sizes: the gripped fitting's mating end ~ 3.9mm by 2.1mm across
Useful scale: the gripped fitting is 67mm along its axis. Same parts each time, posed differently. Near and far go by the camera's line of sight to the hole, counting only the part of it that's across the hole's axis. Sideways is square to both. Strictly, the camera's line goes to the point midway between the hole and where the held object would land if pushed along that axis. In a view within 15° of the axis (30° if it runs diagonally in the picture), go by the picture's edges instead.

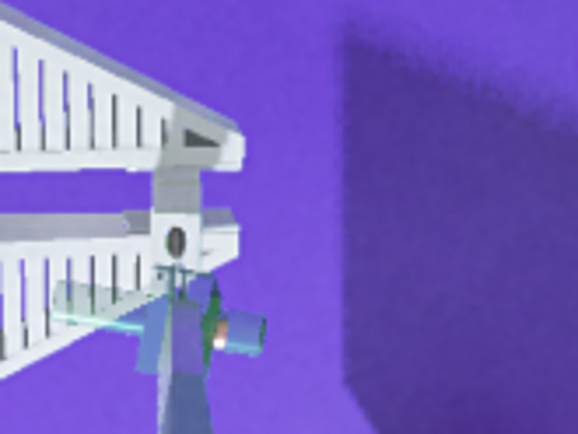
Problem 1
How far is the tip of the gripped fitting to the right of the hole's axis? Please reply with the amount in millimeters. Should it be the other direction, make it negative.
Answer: 0.0
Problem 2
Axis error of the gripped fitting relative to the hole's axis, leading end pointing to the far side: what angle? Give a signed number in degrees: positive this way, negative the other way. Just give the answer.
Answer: 6
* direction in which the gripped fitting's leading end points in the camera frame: [-0.03, -0.36, 0.93]

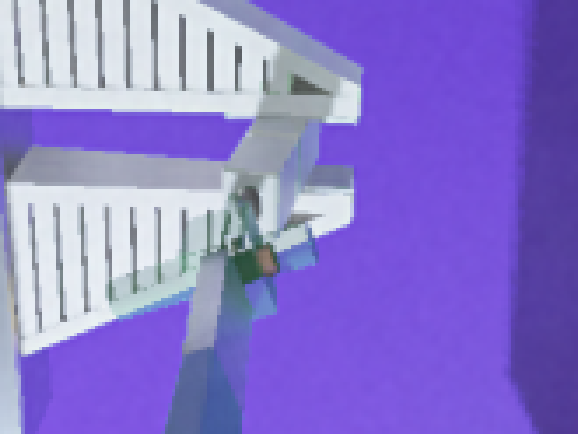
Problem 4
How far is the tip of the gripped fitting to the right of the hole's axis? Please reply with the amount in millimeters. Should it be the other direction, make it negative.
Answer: -1.1
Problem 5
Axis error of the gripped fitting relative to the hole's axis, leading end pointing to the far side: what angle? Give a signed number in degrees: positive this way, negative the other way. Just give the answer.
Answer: 6
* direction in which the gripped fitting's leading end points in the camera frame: [0.08, -0.50, 0.86]

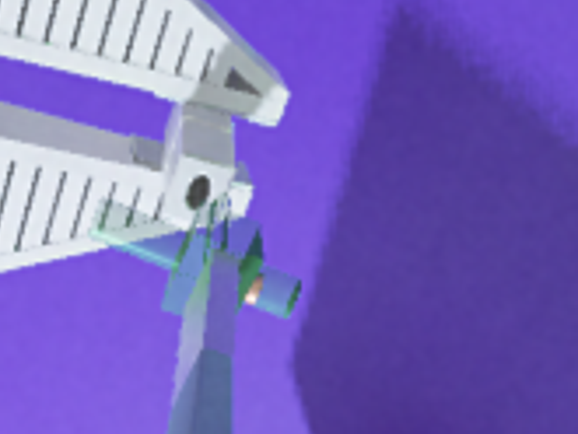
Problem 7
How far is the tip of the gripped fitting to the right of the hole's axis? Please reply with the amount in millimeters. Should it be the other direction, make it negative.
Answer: 2.3
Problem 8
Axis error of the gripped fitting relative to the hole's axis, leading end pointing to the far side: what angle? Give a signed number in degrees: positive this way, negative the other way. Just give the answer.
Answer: 1
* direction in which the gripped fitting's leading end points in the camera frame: [0.05, -0.50, 0.86]

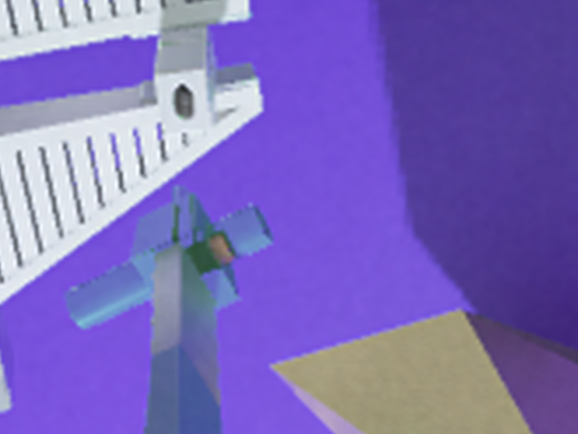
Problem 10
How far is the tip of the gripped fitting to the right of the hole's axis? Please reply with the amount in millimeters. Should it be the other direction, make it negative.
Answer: 0.8
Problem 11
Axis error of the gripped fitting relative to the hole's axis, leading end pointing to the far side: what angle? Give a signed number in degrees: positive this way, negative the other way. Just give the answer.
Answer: 0
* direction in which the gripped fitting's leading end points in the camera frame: [-0.01, -0.52, 0.86]

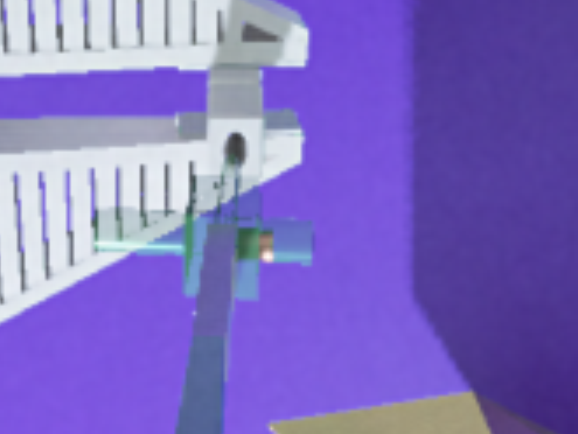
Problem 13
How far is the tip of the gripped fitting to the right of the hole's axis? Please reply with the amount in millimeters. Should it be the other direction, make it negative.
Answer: -0.6
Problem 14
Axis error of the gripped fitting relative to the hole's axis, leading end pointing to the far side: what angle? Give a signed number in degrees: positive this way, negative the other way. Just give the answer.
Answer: -3
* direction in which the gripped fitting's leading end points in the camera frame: [0.07, -0.57, 0.82]

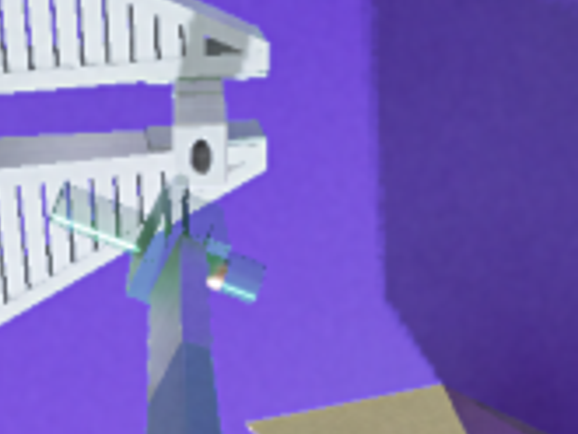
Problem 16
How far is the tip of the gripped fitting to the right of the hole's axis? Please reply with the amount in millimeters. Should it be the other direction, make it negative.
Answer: -2.9
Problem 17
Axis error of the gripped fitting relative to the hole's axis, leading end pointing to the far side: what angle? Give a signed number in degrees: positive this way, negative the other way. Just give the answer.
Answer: -2
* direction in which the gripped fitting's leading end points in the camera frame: [-0.02, -0.54, 0.84]

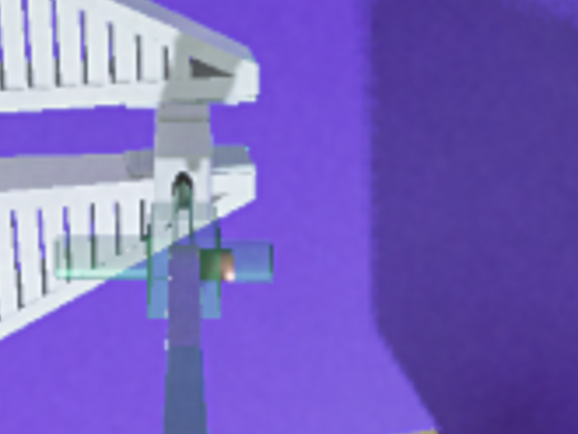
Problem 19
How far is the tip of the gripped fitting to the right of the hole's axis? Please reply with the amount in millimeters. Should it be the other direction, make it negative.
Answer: 0.0
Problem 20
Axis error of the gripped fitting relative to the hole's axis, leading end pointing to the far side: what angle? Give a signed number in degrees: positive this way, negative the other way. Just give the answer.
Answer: 0
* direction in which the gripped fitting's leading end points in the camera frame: [-0.01, -0.52, 0.86]

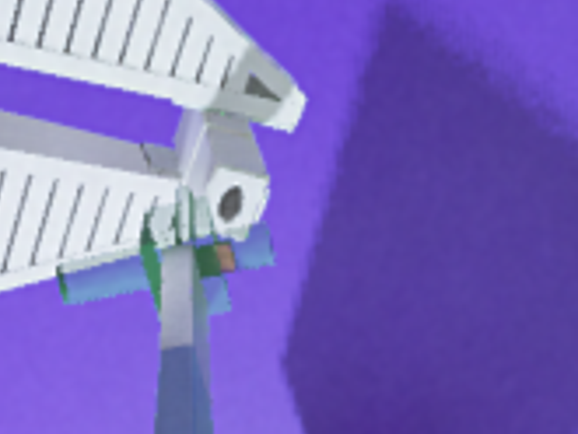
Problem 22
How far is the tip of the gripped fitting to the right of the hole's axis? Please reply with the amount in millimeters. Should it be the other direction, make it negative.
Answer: -4.9
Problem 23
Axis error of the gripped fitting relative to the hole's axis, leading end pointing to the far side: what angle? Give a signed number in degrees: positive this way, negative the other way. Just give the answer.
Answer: 3
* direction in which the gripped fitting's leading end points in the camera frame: [-0.01, -0.52, 0.86]
